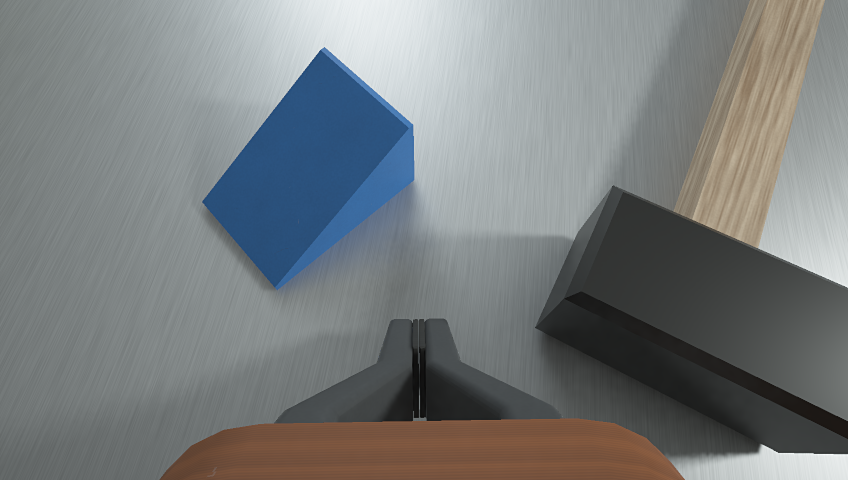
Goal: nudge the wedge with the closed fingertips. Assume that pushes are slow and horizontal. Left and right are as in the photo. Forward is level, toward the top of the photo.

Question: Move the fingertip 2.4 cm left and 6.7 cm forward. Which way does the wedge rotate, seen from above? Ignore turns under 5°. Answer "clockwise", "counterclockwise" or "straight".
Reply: counterclockwise

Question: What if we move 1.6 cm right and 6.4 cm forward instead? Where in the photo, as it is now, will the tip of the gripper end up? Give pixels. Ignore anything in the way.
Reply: [462, 180]
